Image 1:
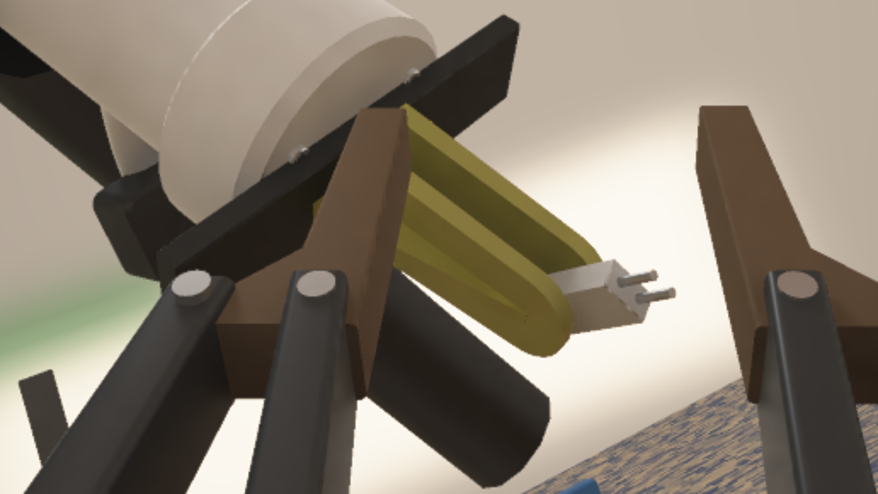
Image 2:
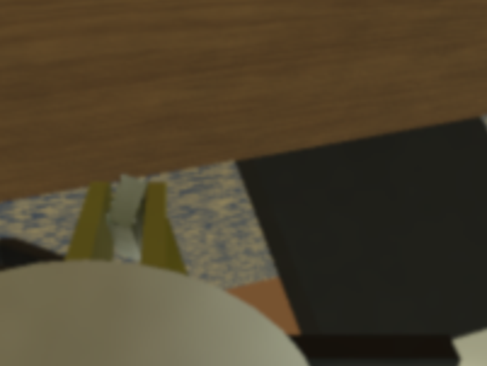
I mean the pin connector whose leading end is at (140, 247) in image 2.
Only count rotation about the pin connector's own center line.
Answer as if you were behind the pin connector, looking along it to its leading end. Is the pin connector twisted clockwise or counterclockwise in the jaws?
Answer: clockwise
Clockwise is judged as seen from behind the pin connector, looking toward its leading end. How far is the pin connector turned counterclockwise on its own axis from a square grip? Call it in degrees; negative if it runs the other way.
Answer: -18
